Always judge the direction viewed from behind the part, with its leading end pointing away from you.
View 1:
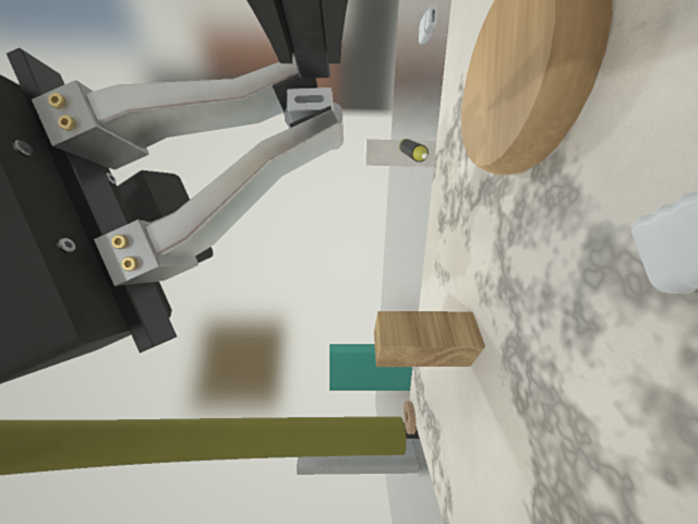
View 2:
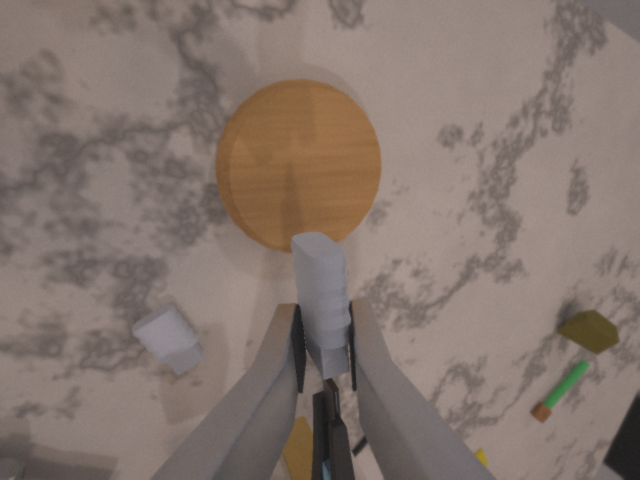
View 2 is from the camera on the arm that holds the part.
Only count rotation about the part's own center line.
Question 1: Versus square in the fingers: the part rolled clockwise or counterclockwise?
Counterclockwise

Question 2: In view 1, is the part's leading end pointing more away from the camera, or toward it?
Toward
